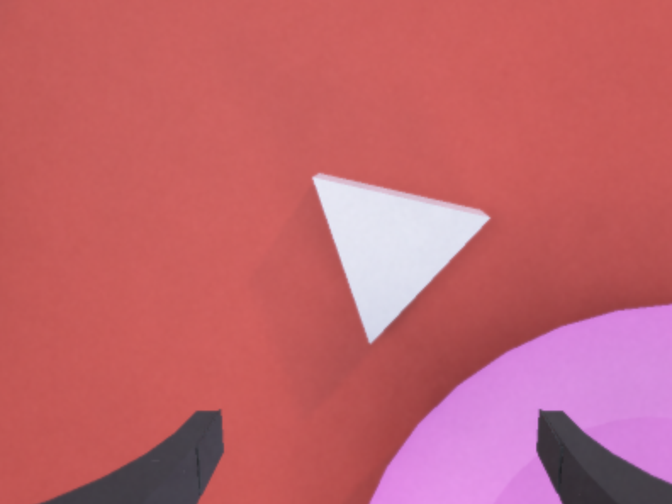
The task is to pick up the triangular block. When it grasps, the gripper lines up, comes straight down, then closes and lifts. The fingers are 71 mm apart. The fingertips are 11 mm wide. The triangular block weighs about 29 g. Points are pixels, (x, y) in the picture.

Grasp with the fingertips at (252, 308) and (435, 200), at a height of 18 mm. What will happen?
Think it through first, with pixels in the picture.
Way in: a finger hits the triangular block at (439, 206).
Answer: A finger hits the triangular block on the way in.
